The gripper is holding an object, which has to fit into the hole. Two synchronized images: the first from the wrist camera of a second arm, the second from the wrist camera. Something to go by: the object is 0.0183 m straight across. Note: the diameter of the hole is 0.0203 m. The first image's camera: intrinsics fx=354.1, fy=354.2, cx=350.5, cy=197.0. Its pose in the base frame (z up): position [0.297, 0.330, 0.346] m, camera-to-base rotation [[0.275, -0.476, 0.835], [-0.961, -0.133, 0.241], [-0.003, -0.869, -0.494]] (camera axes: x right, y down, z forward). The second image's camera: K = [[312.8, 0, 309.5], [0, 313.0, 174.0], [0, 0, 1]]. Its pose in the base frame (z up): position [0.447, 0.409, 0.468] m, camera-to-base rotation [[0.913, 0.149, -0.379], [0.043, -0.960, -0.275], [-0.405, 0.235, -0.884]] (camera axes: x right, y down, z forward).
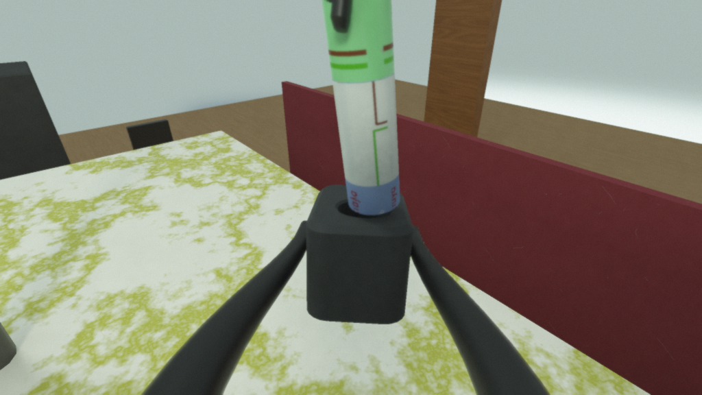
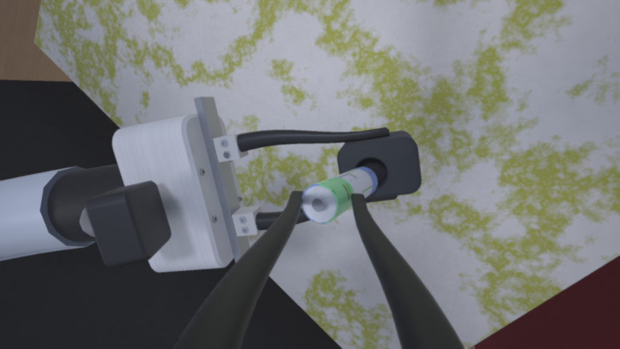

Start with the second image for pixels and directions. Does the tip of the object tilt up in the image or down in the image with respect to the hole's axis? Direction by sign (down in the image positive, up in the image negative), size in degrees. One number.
5

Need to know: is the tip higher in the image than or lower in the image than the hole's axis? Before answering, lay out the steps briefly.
Tip at x=363, y=181, hole at x=370, y=173
Gap along the axis ≈ 4.2 mm
Pushed straight in, it lands at x=363, y=179
Its miss has a component of 6.2 px down in the image
Scale that way ≈ 1.52 px/mm
Offset = 6.2 / 1.52 = 4.1 mm
So: Lower

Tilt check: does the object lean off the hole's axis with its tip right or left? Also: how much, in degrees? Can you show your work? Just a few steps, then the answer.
Tip at x=363, y=181
50 mm back along its center line: x=332, y=197
If it were straight, that would be at x=357, y=209
The difference has a component of 26.0 px left
At about 2.08 px/mm, that's 26.0 / 2.08 = 12.5 mm
Its back end leans asin(12.5 / 50) = 14° that way, so its tip points right
So: 14 degrees right

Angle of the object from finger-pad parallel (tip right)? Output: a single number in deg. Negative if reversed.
23
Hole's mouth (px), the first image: x=364, y=207
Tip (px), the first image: x=374, y=201
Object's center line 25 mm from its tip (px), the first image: x=368, y=135
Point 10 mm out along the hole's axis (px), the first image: x=365, y=181
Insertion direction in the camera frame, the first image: [-0.04, 0.95, 0.32]
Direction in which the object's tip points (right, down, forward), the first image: [0.11, 0.85, 0.52]
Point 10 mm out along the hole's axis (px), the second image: x=370, y=177
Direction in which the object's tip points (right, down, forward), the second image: [0.45, -0.14, 0.88]
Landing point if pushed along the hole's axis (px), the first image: x=373, y=212
